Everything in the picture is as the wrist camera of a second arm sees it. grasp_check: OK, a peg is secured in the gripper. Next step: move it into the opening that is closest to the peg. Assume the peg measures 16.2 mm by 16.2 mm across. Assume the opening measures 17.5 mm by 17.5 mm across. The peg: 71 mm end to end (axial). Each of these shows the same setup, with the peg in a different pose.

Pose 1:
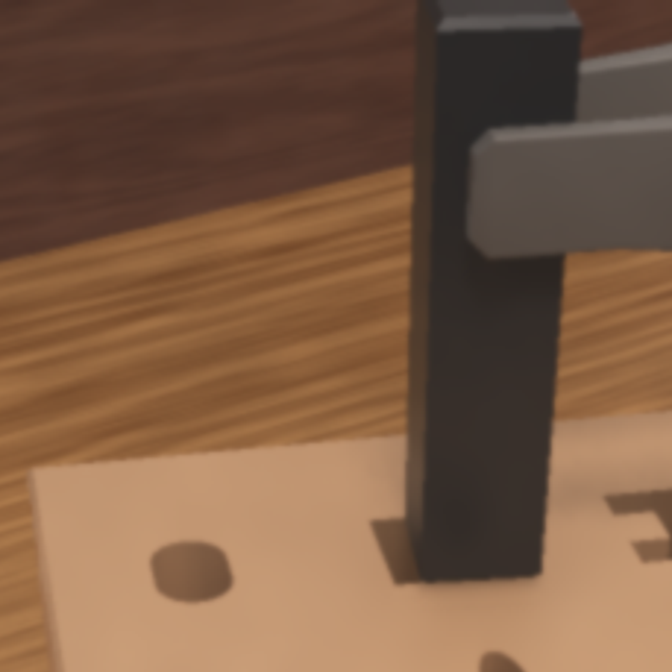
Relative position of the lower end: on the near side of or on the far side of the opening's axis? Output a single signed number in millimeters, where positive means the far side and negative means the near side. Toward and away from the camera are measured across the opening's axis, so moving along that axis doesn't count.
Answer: -4
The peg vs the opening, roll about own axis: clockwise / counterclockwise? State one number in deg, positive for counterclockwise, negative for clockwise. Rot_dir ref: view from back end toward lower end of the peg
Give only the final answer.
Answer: -4.9
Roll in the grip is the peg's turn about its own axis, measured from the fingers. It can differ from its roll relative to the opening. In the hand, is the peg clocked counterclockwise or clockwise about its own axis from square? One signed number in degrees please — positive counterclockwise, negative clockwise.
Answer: -4.9
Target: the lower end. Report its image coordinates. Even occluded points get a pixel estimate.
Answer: (471, 553)

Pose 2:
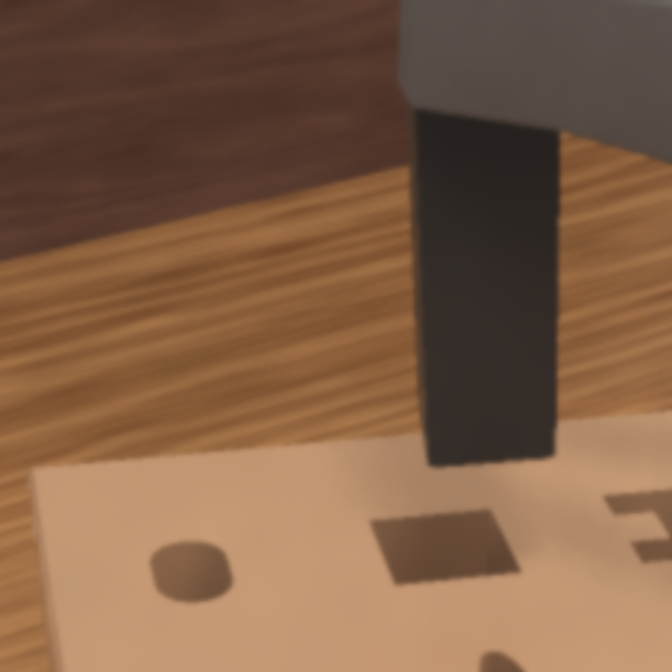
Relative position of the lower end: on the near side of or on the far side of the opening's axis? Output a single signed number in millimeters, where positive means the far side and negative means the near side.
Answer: -5
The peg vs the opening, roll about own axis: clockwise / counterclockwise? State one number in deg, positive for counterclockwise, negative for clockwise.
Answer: -8.4
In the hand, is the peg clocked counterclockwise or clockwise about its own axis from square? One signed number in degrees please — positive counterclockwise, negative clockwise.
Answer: 24.8
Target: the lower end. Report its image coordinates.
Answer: (485, 436)

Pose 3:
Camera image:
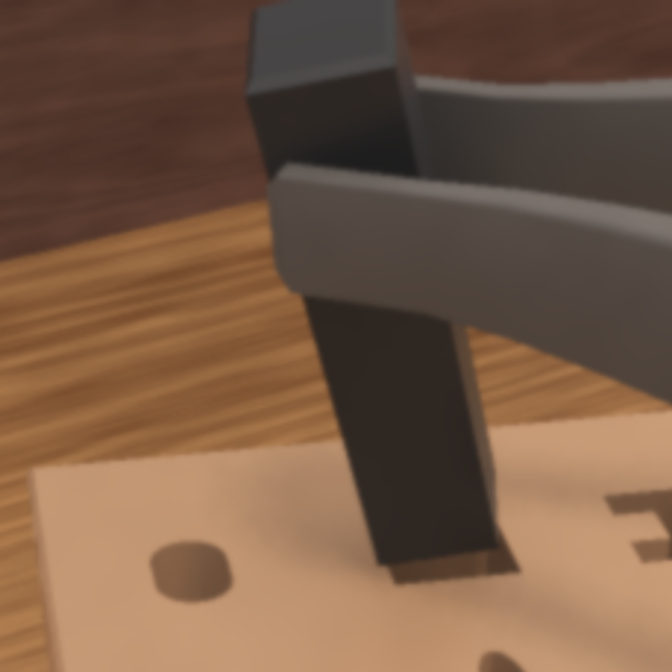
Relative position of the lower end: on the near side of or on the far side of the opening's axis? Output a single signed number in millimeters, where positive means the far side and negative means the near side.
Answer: -2
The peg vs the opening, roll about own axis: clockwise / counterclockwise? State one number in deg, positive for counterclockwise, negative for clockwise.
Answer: -13.1
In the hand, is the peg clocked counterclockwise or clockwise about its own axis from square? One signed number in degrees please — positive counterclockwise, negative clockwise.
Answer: 20.9
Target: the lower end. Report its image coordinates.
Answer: (438, 521)

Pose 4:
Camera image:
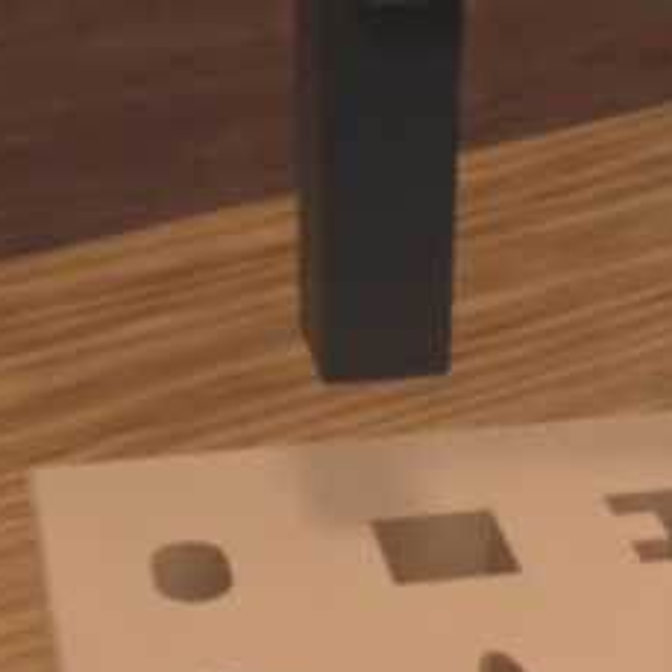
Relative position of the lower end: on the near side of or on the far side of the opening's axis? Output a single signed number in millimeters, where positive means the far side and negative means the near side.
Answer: -2
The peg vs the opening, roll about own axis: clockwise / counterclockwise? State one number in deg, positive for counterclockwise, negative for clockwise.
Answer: 0.0
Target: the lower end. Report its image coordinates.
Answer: (373, 356)

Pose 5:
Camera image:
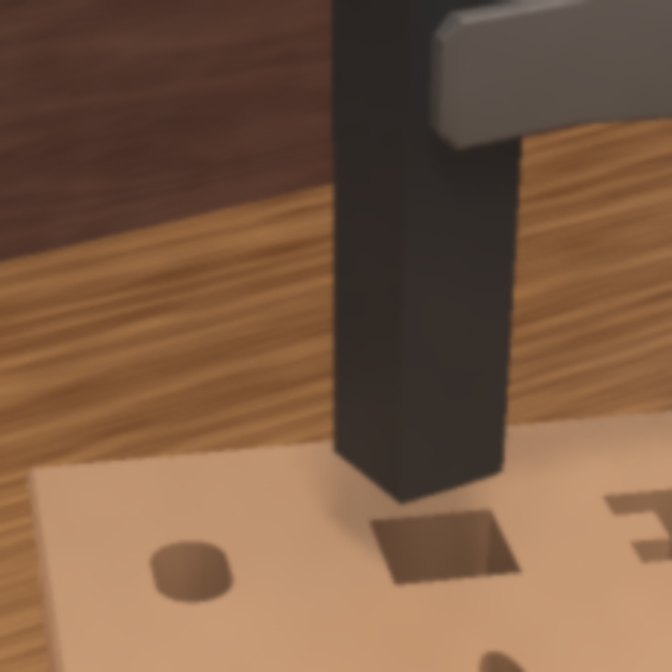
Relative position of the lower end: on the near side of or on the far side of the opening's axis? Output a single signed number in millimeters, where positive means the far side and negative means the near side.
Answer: -2
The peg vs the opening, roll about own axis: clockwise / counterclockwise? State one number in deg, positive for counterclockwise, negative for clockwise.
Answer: 20.2
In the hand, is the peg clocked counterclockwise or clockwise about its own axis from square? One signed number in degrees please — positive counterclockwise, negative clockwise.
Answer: 1.0
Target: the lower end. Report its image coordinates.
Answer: (417, 468)

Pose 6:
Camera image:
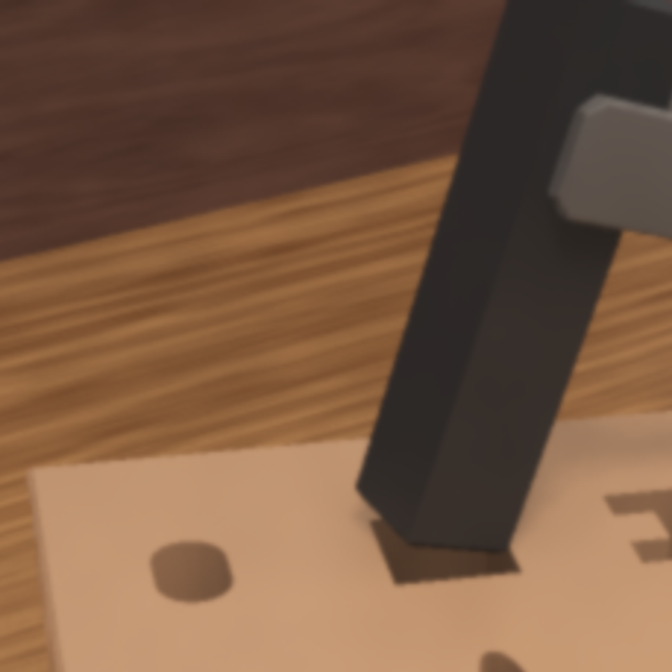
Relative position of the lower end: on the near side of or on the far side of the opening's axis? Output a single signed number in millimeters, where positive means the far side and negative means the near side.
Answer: 1
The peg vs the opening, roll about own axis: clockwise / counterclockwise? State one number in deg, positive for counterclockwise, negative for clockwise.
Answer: 14.7
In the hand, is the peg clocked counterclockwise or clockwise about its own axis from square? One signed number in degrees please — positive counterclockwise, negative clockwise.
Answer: 0.0
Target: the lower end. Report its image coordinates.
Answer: (428, 526)

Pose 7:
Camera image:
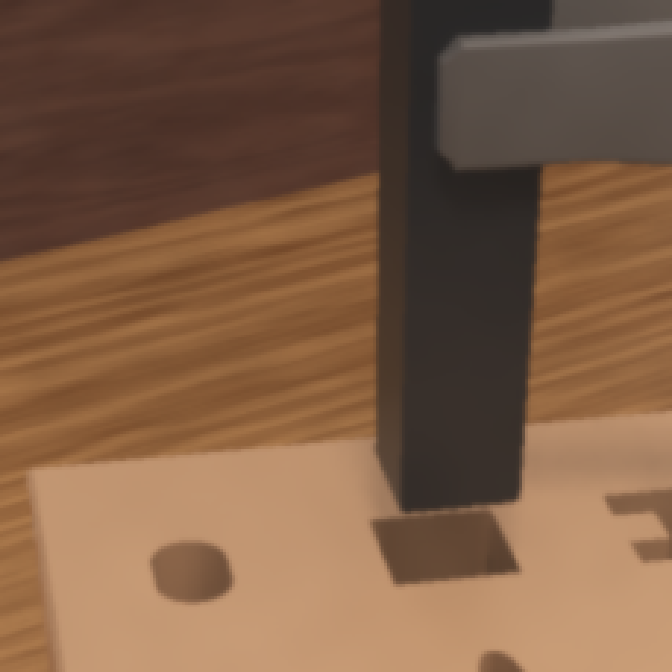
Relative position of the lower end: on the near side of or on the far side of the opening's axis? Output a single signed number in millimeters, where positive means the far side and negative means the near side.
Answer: 0
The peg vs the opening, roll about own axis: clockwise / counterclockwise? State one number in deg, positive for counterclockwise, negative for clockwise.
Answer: 0.0
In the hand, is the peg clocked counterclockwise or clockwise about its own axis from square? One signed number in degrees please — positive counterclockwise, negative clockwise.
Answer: 0.0
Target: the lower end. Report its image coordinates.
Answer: (446, 482)
